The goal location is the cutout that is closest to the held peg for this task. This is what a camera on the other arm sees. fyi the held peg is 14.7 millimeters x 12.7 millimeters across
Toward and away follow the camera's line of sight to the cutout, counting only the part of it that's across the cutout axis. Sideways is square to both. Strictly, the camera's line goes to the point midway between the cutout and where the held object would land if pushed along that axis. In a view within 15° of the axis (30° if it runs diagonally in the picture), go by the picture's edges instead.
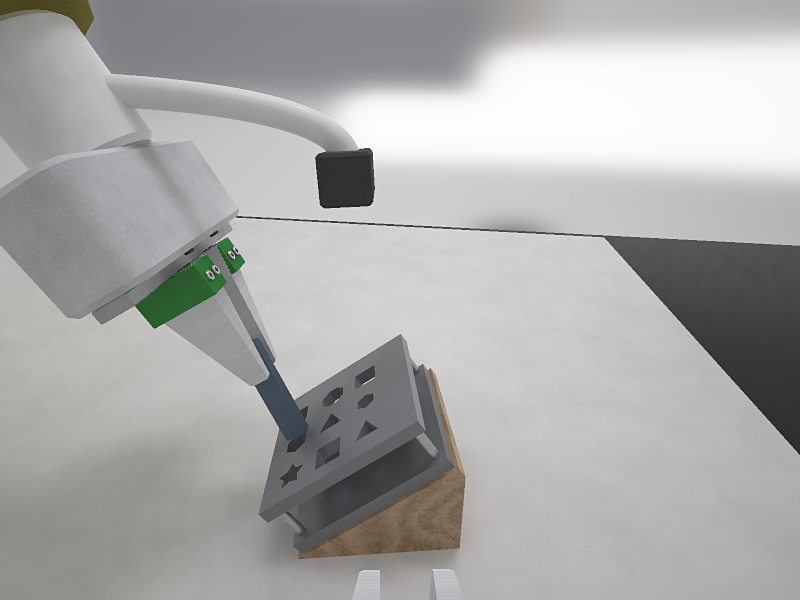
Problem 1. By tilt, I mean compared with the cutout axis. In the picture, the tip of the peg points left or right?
left

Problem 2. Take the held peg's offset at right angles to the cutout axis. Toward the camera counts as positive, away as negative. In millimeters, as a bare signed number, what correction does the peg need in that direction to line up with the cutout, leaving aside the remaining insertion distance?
2.4

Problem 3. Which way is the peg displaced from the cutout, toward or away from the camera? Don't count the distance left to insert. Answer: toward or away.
away

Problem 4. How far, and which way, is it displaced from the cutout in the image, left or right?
3.9 mm right

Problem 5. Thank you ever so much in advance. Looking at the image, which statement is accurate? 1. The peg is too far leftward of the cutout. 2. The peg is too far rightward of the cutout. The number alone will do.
2

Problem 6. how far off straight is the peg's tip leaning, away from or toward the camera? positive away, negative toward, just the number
-4°
